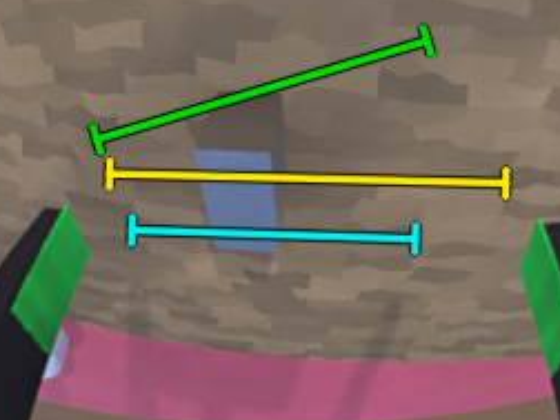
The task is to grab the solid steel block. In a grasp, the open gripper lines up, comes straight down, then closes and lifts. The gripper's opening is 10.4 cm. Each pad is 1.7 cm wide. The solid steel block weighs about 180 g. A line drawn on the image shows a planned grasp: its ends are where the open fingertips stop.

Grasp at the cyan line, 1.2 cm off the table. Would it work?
No
